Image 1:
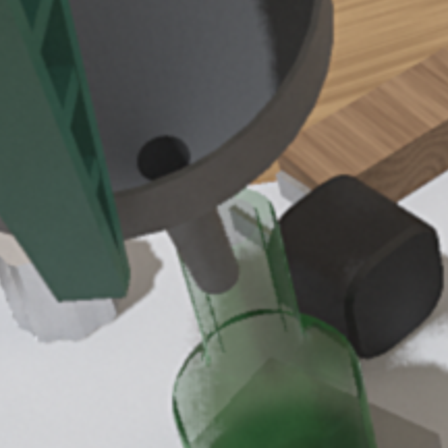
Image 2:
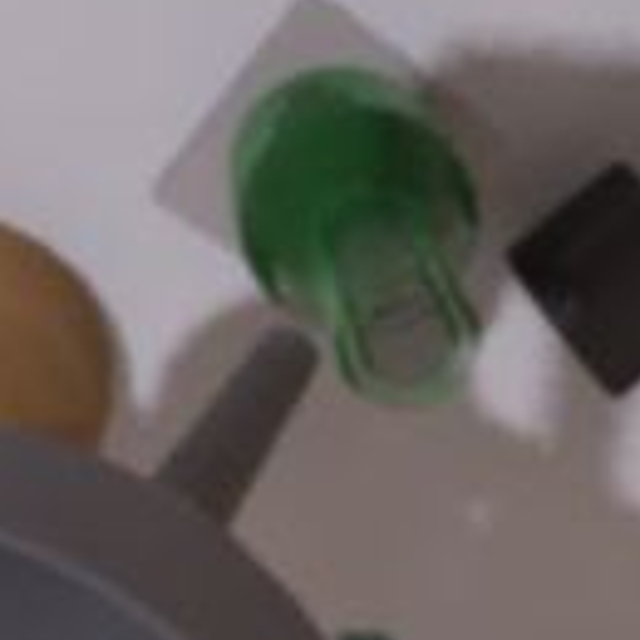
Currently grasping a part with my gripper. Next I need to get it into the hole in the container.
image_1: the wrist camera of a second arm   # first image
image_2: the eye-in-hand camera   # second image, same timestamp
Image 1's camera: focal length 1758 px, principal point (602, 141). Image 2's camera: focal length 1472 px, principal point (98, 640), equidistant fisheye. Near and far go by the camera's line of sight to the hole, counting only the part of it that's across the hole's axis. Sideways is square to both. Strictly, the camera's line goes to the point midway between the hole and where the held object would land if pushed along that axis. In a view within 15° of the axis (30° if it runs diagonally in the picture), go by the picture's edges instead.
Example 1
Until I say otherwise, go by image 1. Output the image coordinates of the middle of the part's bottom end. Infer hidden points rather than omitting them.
(216, 273)
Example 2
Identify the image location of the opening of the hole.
(223, 223)
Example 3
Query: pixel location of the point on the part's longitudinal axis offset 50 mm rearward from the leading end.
(144, 118)
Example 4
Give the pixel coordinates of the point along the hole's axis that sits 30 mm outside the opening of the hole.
(185, 78)
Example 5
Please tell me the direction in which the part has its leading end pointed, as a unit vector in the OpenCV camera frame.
[-0.02, 0.46, 0.89]
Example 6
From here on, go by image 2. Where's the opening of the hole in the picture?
(409, 343)
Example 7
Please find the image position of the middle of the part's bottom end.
(288, 355)
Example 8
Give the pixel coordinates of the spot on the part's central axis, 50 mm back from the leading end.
(120, 606)
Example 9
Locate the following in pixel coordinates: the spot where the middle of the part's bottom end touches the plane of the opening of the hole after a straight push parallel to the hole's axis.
(285, 344)
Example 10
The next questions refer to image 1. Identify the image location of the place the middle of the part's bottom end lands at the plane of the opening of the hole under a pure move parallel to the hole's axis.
(220, 286)
